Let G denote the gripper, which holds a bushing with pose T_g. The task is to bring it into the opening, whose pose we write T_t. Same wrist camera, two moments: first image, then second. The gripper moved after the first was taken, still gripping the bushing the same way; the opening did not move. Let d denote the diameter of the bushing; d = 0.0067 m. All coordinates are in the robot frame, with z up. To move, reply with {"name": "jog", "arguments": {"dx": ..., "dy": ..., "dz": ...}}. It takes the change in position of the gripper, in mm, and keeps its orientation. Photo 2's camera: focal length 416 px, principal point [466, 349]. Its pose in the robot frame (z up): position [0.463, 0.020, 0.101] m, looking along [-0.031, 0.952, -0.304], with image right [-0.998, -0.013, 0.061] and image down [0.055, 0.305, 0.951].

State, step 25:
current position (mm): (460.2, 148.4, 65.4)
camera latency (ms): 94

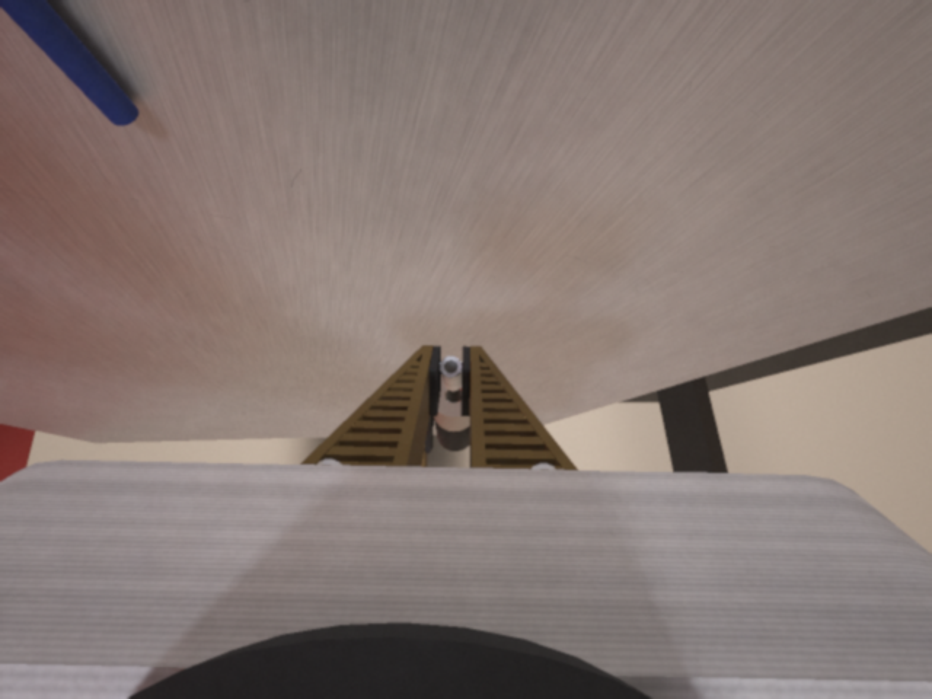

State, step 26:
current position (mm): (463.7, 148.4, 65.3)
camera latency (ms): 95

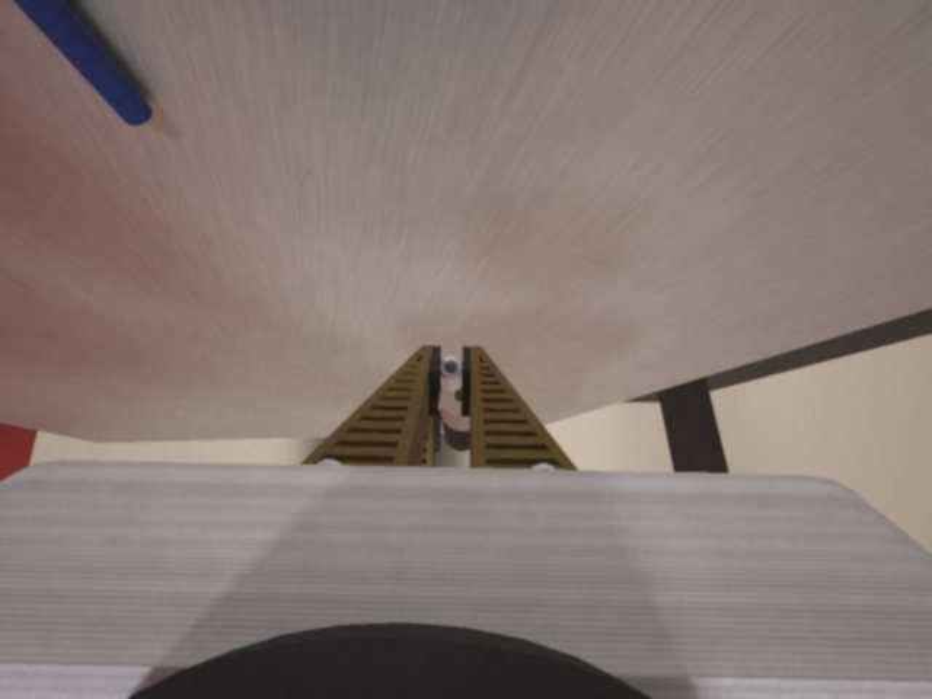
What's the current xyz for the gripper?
(463.7, 148.4, 65.3)

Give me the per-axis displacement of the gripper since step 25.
(3.5, 0.0, -0.1)
